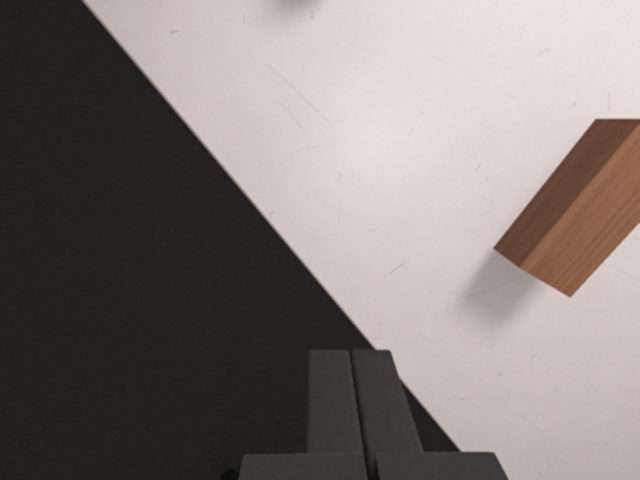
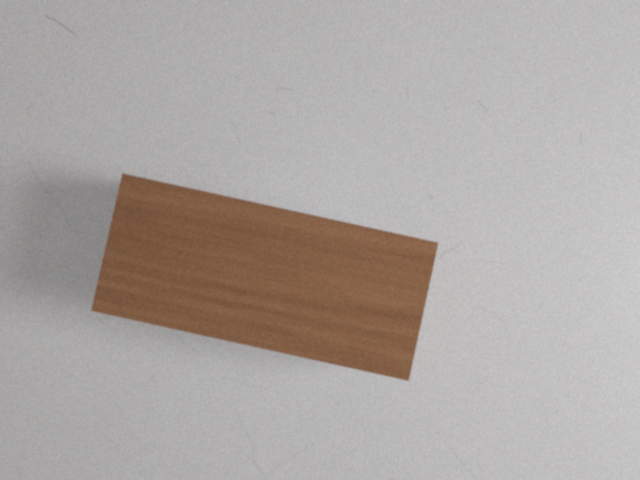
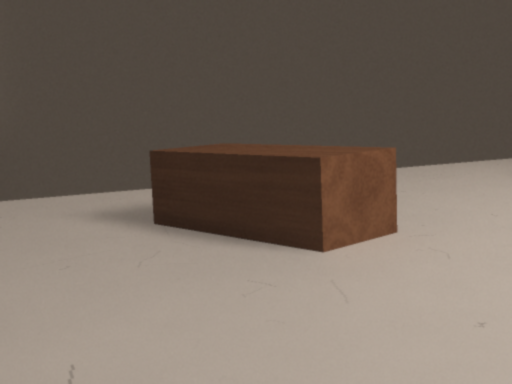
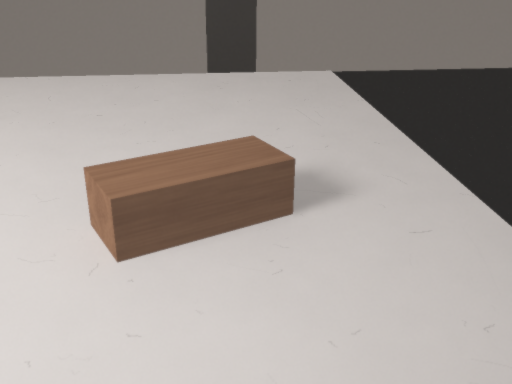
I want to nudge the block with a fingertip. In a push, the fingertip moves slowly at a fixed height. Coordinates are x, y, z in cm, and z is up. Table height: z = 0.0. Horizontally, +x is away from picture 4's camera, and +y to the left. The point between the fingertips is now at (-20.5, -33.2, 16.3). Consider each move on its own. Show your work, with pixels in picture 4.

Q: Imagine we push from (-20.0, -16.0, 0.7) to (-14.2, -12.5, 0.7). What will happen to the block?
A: Center of mass: (193, 191)
Path: (151, 280) to (106, 221)
Looking along the push, its line passes 4.9 cm left of the center of mass.
Pushing on the left turns it clockwise.
Answer: It slides, and turns clockwise by about 35° (seen from above).

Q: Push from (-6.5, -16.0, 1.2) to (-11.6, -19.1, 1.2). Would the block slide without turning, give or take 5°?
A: Center of mass: (193, 191)
Path: (184, 162) to (225, 194)
Looking along the push, its line passes 2.0 cm left of the center of mass.
Pushing on the left turns it clockwise.
Answer: No.

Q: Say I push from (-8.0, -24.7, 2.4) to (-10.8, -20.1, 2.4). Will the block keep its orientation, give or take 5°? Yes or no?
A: Center of mass: (193, 191)
Path: (313, 156) to (243, 171)
The line of the push goes through the center of mass.
That leaves almost no lever to turn it.
Answer: Yes

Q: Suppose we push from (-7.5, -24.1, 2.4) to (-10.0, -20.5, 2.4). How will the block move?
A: Center of mass: (193, 191)
Path: (303, 153) to (249, 167)
Looking along the push, its line passes 0.1 cm right of the center of mass.
That leaves almost no lever to turn it.
Answer: It slides along with almost no turn.
